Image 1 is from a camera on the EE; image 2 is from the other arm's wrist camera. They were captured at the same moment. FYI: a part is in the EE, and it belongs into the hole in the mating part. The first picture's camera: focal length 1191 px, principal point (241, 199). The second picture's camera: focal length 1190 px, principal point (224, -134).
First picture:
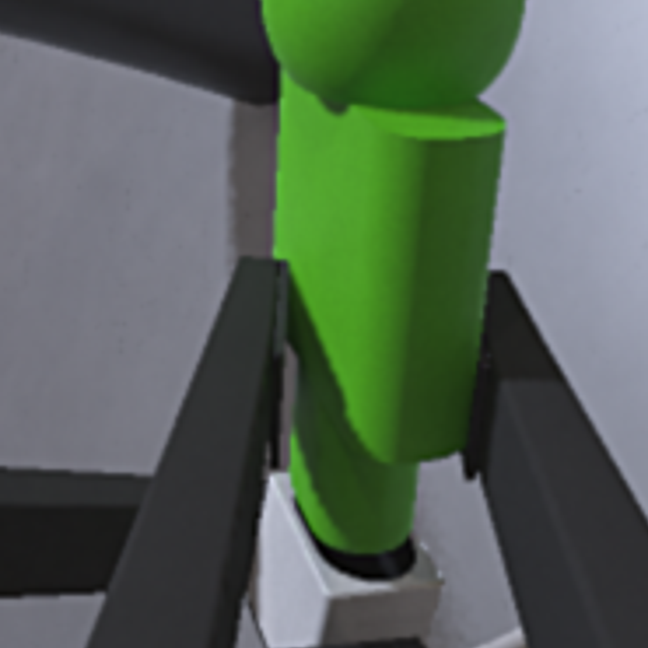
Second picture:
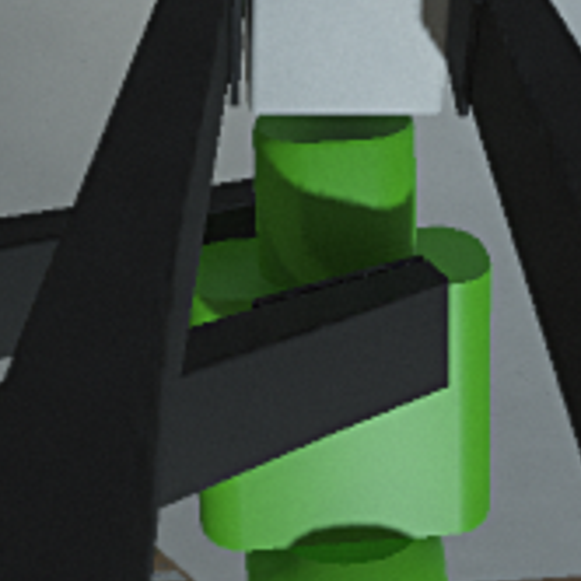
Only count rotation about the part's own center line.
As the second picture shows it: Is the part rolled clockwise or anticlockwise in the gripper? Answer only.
Clockwise
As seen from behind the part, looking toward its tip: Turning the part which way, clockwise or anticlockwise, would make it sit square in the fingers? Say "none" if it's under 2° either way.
Clockwise
